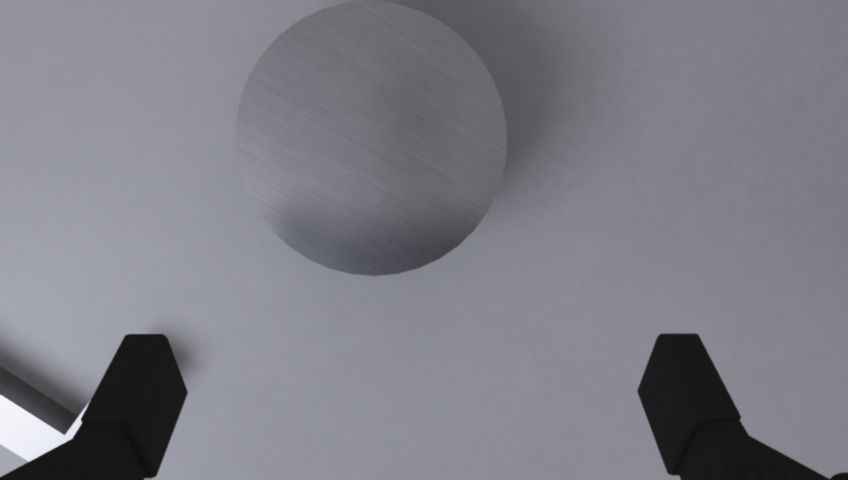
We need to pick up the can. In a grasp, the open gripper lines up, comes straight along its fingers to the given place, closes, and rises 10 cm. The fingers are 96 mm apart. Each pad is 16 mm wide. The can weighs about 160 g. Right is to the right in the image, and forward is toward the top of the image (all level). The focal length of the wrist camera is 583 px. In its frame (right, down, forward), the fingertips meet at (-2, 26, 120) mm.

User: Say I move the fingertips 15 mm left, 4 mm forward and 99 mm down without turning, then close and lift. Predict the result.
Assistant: It slips out as the fingers close.

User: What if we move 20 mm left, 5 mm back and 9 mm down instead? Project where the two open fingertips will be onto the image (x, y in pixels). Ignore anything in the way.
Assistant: (105, 366) and (538, 365)

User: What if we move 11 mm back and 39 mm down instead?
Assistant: (238, 341) and (587, 341)

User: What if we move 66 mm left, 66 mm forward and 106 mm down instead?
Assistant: (91, 64) and (362, 66)

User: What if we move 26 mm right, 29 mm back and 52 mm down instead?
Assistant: (343, 379) and (658, 378)

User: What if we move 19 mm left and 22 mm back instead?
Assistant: (98, 462) and (549, 460)

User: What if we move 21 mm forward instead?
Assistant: (168, 264) and (654, 264)

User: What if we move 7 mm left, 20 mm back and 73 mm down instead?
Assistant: (248, 325) and (535, 325)
